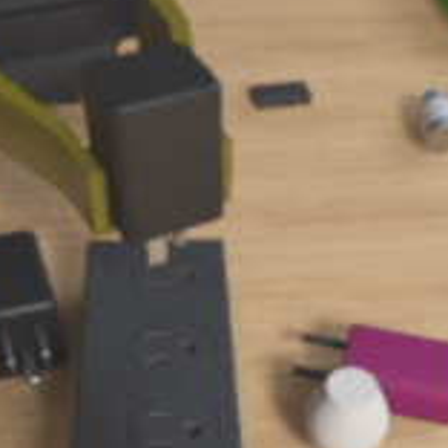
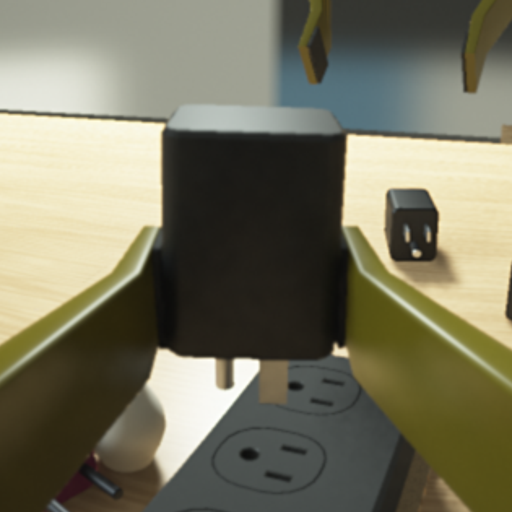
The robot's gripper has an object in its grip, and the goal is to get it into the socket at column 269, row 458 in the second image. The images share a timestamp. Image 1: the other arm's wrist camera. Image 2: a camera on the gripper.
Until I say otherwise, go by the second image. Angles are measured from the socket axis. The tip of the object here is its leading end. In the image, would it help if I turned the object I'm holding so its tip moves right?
Yes
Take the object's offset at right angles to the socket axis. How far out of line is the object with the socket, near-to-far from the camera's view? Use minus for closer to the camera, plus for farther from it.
-14.6 mm
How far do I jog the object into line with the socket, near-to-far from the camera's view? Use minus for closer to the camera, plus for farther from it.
+14.6 mm
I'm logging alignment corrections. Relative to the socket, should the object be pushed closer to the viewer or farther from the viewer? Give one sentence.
It should be pushed farther from the viewer.
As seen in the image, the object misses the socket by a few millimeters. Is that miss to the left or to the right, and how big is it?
To the left, 4.3 mm
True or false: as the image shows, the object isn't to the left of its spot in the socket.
False
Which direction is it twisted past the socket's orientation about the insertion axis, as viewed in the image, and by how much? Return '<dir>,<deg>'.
counterclockwise,22.8
